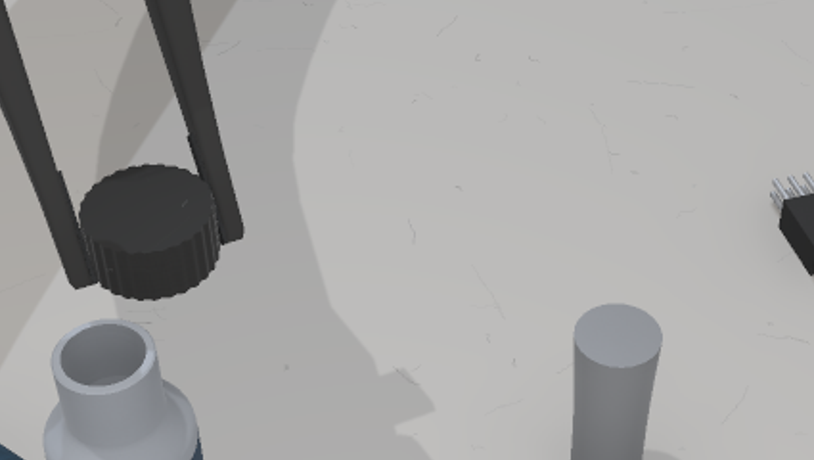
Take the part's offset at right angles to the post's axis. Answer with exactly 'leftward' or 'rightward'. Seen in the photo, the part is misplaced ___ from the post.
rightward

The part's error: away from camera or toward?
Away from the camera.

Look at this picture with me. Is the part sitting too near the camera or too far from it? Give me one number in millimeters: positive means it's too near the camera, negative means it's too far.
-20.5 mm

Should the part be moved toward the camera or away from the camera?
toward the camera
